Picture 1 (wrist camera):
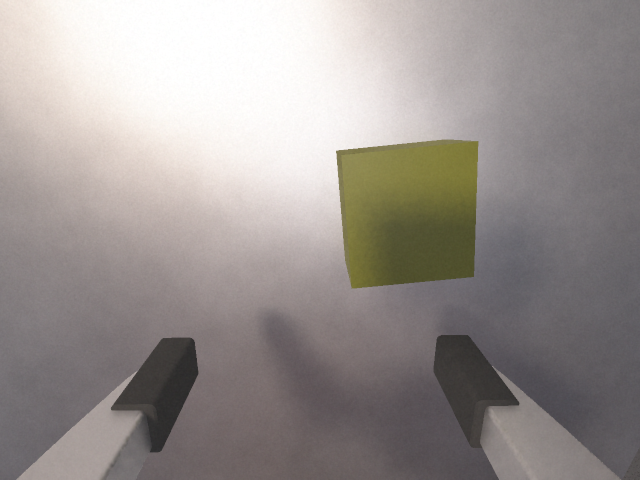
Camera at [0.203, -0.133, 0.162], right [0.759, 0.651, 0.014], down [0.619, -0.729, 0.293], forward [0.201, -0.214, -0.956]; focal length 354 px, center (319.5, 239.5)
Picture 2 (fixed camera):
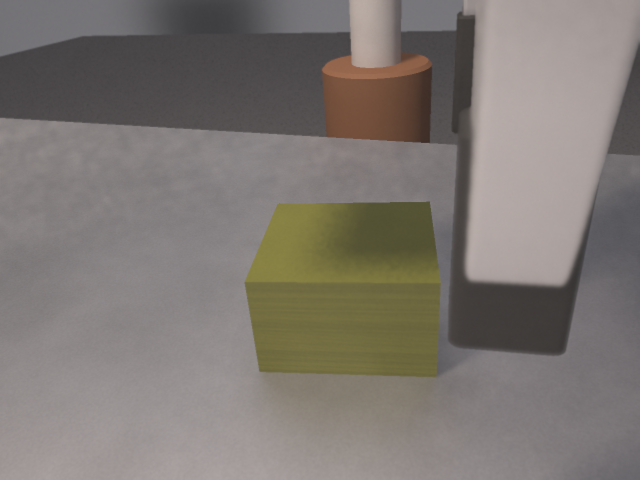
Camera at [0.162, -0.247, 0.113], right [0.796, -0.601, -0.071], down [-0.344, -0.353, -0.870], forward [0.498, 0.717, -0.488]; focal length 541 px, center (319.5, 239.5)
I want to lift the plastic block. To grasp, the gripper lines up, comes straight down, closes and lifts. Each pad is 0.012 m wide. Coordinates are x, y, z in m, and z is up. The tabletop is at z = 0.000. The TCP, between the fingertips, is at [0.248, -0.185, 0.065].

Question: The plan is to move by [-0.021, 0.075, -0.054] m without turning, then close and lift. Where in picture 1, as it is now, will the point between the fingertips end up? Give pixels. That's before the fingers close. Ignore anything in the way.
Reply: [394, 126]

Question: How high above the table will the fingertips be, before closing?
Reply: 0.010 m

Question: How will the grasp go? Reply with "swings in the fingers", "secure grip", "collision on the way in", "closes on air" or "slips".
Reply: slips
